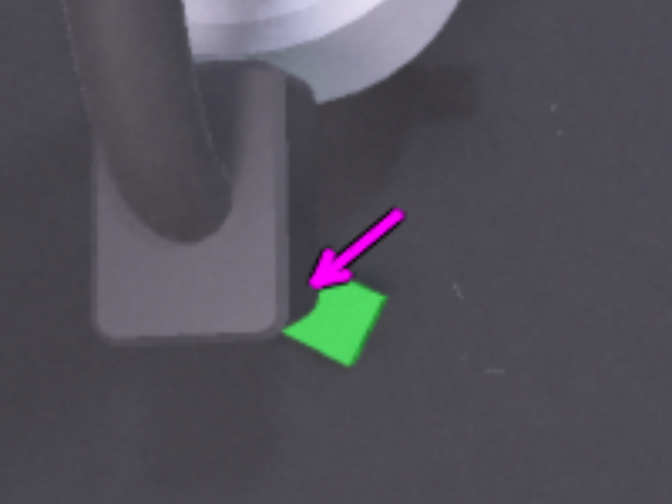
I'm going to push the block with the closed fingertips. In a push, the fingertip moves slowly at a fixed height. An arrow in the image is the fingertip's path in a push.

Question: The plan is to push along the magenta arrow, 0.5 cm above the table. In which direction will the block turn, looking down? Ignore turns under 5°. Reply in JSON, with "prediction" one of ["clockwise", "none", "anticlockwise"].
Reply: {"prediction": "anticlockwise"}
